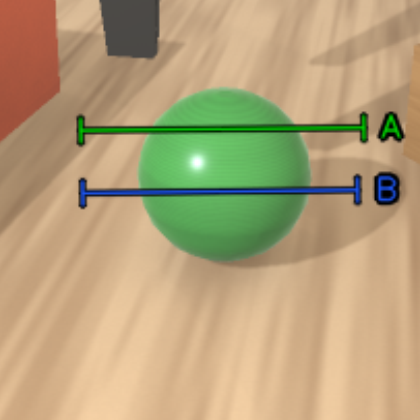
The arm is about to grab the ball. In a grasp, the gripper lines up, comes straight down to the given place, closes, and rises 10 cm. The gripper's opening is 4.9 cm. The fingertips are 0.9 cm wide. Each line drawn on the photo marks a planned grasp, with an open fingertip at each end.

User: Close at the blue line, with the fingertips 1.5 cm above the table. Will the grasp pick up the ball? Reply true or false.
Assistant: true
